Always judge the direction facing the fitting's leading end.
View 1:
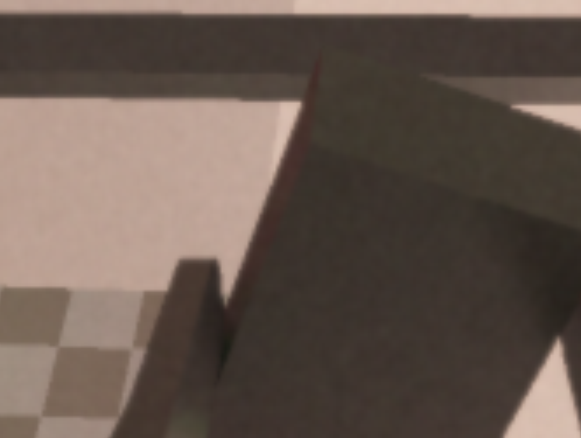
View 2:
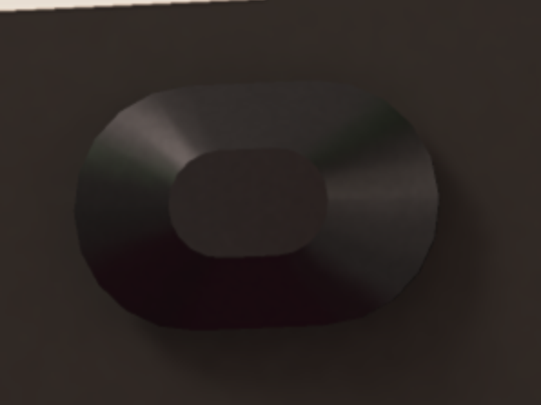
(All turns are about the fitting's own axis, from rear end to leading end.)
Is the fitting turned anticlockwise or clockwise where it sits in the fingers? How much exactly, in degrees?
anticlockwise, 21 degrees

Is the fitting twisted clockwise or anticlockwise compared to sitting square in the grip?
anticlockwise
